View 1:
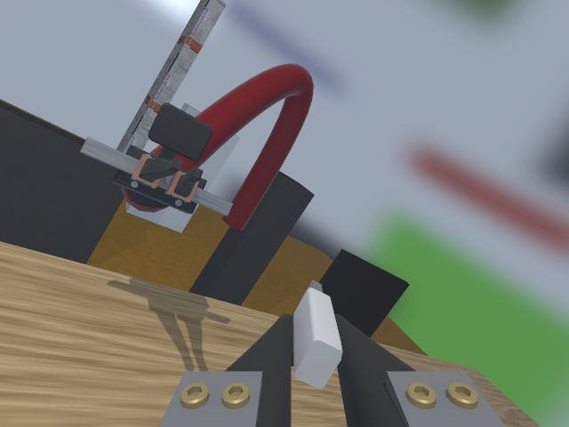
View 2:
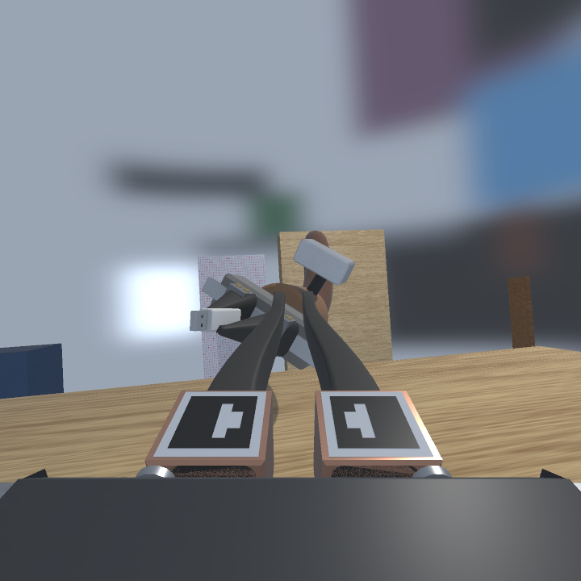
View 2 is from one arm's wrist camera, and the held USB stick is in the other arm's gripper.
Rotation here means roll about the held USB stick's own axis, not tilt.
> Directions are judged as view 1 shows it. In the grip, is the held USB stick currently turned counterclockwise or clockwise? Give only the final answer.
clockwise
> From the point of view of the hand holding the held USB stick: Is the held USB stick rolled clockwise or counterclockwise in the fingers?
clockwise
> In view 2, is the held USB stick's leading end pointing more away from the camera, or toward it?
toward
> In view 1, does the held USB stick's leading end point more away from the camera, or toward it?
away
